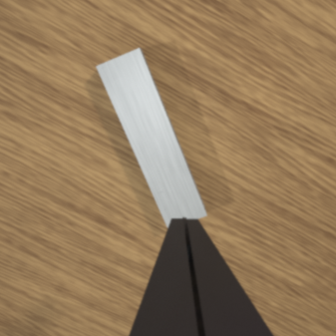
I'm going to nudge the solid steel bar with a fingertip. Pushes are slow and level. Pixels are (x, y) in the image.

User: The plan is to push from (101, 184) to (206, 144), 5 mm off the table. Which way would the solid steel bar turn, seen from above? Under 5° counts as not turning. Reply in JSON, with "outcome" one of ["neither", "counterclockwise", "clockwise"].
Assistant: {"outcome": "counterclockwise"}
